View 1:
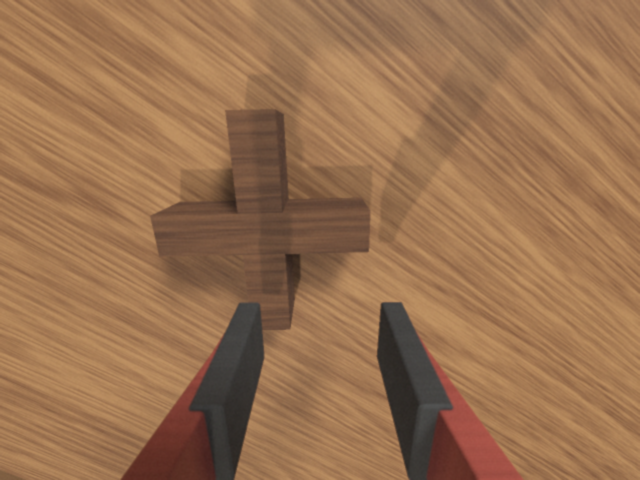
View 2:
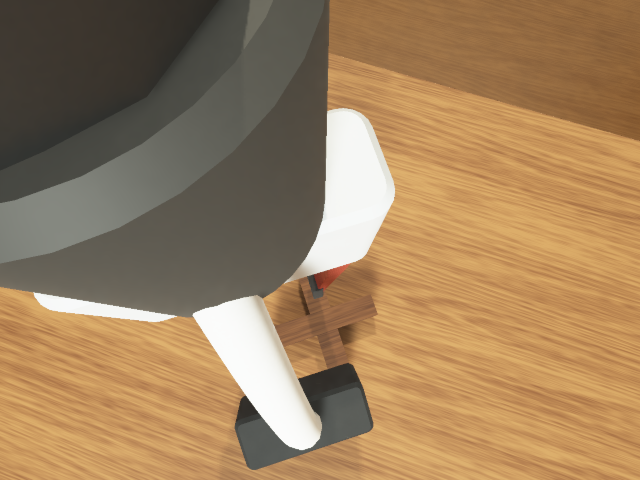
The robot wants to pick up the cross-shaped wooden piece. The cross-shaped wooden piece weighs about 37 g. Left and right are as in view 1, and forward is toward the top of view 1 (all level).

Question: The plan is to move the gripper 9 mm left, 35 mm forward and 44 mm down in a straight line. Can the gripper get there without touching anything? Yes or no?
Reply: No
